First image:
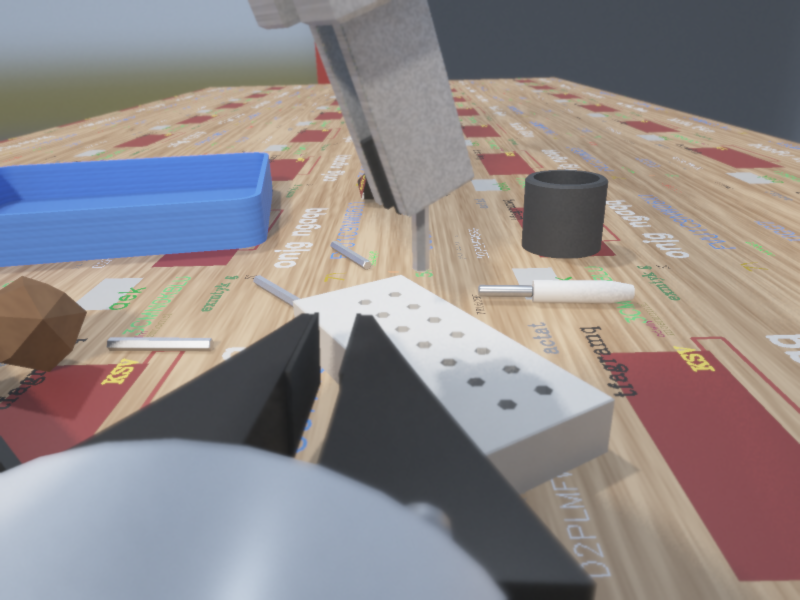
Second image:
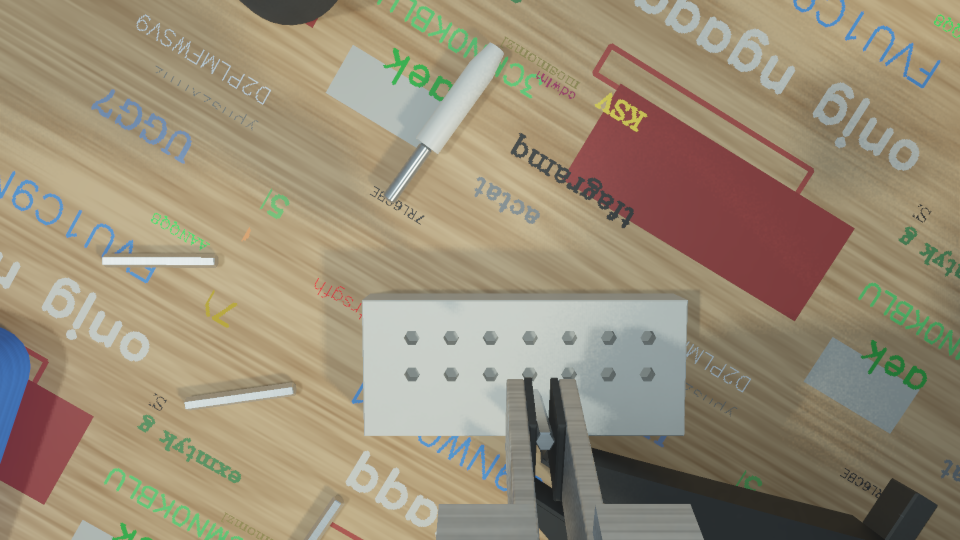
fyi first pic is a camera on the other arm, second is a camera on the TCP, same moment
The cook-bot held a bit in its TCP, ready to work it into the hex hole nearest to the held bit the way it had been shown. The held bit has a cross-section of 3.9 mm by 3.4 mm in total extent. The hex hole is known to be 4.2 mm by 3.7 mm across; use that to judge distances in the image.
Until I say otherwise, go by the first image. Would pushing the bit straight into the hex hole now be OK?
Yes. It's lined up and straight, so guide it straight in.
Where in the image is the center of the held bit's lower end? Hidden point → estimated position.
(421, 269)
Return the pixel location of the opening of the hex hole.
(424, 344)
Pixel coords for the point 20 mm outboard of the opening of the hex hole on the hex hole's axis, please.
(423, 267)
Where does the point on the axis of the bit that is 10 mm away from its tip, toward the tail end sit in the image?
(420, 227)
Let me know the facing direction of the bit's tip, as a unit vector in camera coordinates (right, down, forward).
[0.03, 0.91, 0.41]
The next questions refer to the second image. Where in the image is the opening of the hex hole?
(529, 374)
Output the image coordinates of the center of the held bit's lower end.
(533, 396)
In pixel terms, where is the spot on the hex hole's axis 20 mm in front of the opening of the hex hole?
(535, 395)
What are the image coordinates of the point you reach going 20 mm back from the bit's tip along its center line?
(540, 423)
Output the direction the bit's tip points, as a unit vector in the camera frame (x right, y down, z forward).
[0.00, -0.09, 1.00]
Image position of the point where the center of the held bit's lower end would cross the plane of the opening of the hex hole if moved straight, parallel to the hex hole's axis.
(527, 375)
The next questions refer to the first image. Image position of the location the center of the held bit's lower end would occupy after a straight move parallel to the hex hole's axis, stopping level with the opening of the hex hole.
(422, 344)
